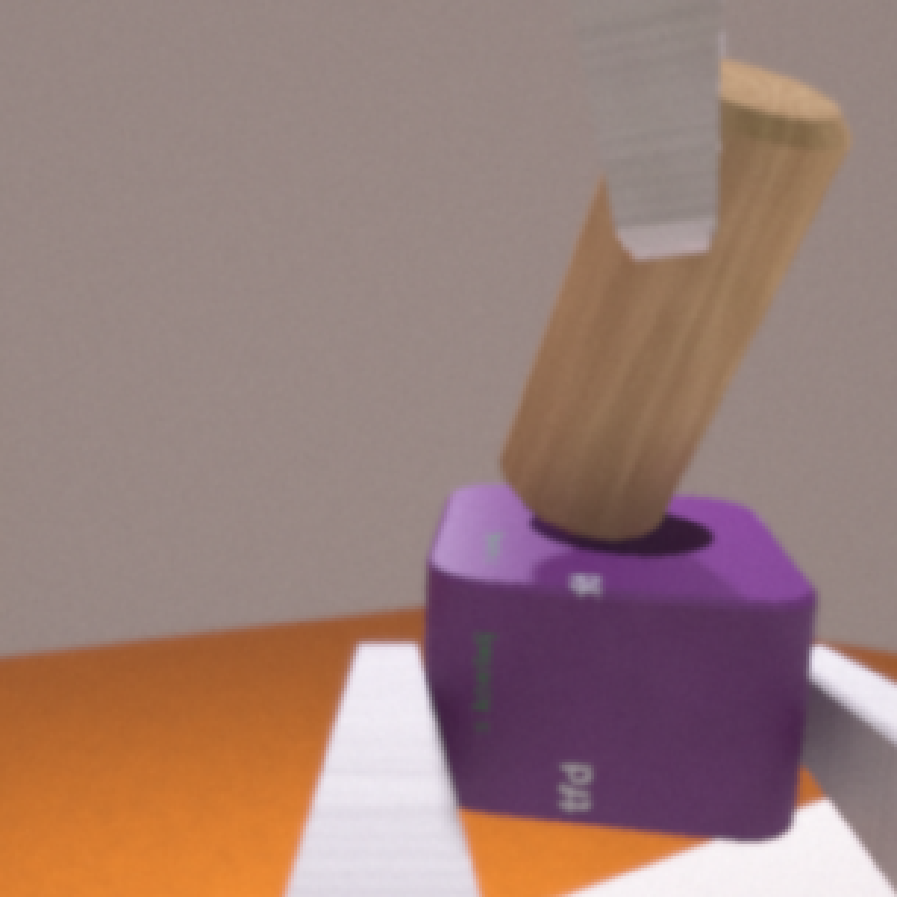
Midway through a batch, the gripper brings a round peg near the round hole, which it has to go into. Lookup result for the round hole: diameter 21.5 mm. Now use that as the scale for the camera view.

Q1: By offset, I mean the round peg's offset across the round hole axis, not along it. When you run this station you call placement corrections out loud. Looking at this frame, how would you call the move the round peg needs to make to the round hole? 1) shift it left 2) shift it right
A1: 2
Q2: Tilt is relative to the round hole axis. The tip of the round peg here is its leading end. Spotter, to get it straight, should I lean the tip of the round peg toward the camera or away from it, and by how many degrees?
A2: Toward the camera, 22°
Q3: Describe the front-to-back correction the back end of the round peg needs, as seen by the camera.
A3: Leaning away from the camera
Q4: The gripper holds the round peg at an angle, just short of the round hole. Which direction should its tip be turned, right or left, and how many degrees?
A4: Right, 16 degrees
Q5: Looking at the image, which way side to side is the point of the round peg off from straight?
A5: Left
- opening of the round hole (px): (619,528)
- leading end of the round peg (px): (576,492)
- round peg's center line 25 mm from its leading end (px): (651,316)
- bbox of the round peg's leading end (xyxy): [510, 450, 641, 539]
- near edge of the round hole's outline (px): (620,555)
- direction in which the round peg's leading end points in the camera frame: [-0.19, 0.80, 0.57]
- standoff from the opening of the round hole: 3.9 mm
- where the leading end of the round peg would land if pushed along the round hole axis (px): (574,523)
